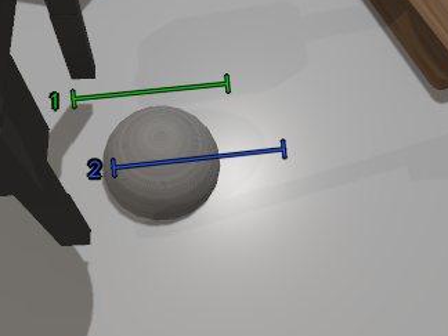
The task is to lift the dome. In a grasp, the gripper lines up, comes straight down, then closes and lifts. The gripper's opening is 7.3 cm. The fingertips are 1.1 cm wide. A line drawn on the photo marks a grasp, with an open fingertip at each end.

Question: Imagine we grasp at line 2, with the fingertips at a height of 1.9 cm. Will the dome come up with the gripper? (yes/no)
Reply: no
